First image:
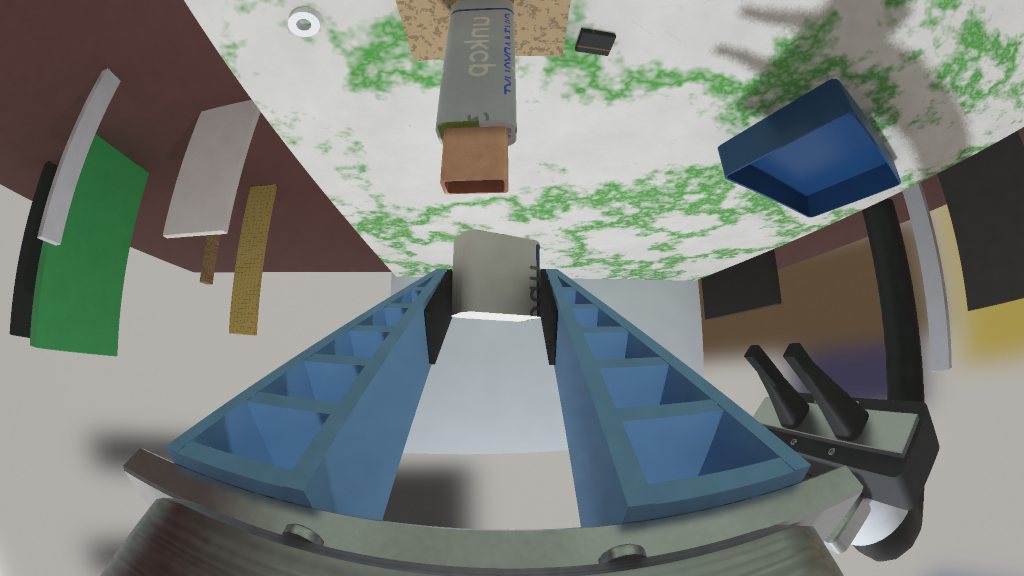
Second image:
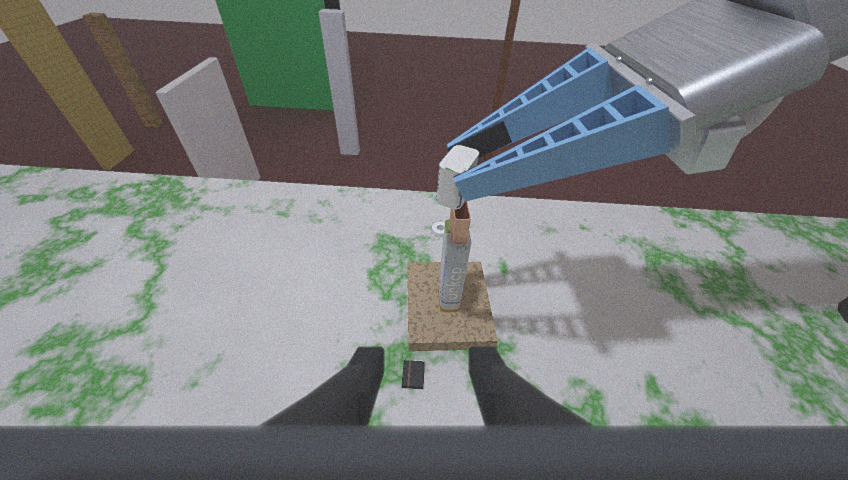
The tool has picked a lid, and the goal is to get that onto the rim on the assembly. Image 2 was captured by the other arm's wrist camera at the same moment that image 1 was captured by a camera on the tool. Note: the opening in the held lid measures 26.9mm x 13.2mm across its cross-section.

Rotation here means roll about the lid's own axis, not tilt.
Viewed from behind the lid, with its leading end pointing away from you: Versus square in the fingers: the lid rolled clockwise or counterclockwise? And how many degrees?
Clockwise, 28.1°
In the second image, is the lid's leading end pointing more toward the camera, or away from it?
Away
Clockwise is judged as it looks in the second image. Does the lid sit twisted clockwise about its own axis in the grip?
Yes
